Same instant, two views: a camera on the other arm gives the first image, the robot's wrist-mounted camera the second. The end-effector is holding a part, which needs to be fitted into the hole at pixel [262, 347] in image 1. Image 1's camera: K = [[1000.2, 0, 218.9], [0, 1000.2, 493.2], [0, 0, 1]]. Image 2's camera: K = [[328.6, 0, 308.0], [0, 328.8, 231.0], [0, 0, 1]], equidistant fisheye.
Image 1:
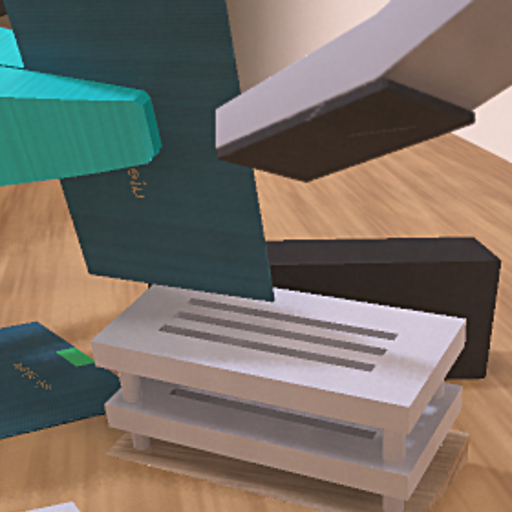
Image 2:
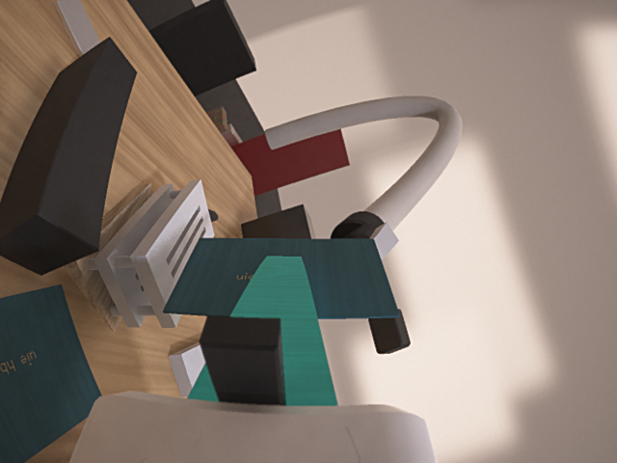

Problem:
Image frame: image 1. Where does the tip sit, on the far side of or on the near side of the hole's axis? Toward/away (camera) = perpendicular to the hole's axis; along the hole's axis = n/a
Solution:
far side

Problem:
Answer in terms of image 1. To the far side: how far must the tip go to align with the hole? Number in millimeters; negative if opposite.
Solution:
-22.7

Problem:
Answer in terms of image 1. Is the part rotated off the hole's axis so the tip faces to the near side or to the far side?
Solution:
far side

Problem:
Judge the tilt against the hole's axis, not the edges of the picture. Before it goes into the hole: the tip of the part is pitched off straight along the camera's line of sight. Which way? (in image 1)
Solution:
Away from the lens

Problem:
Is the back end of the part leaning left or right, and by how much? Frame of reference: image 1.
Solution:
Left, 4°
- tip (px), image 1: [177, 287]
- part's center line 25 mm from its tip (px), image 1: [155, 196]
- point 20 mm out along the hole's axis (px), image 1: [254, 270]
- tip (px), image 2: [183, 269]
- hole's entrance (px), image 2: [192, 254]
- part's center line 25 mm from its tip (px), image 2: [239, 271]
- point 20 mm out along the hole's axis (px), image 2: [229, 251]
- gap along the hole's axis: 6.3 mm
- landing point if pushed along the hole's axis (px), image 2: [170, 270]
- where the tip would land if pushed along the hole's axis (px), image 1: [181, 309]
